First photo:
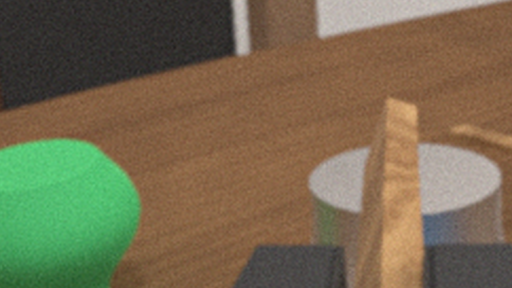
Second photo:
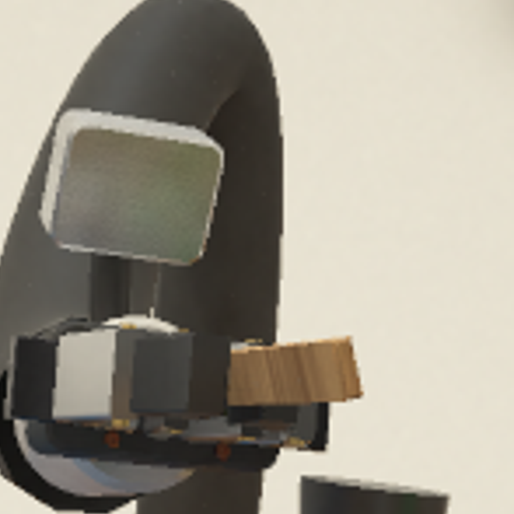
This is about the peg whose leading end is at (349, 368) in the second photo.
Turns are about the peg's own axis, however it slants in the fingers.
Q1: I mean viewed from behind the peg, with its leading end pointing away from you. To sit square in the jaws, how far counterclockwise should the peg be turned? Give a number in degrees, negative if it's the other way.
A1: +20
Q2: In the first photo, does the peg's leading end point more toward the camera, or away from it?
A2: away
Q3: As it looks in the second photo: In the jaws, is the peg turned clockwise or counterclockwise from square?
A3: counterclockwise
